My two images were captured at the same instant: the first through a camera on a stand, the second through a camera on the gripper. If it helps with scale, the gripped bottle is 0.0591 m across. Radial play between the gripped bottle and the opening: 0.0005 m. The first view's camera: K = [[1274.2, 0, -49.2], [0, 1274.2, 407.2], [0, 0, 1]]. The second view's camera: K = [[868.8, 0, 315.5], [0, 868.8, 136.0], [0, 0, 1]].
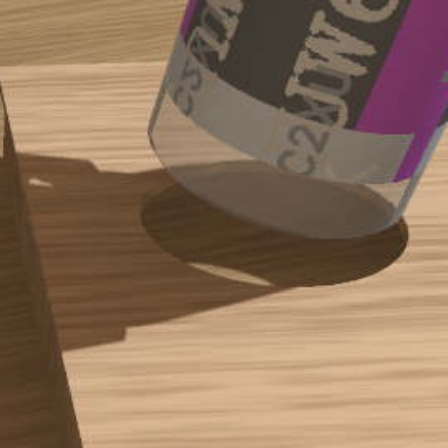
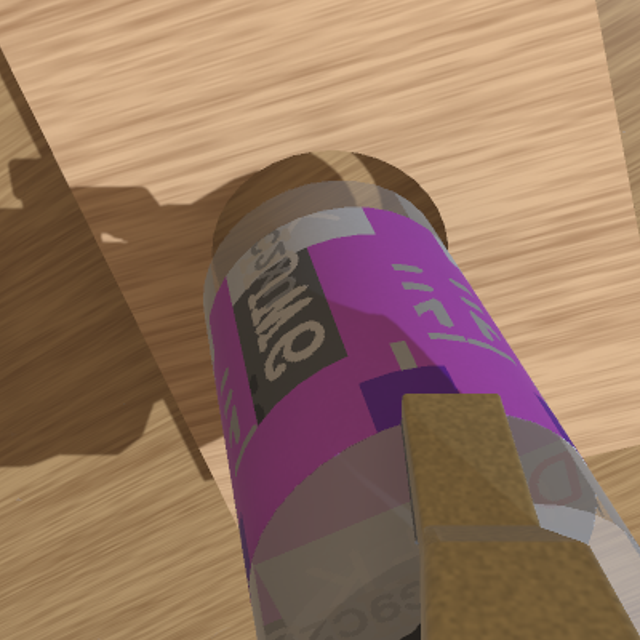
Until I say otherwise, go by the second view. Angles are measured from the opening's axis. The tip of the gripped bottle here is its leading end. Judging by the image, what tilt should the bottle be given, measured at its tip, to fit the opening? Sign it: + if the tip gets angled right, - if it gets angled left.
12°

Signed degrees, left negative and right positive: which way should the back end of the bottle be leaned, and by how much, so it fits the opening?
-12°

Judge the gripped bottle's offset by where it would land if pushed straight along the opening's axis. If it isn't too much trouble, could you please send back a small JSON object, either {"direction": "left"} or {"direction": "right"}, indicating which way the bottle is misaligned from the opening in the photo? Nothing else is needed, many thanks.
{"direction": "left"}

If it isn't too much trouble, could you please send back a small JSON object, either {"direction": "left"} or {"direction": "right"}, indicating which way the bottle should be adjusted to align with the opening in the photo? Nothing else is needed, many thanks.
{"direction": "right"}

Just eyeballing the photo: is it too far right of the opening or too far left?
It's too far left.
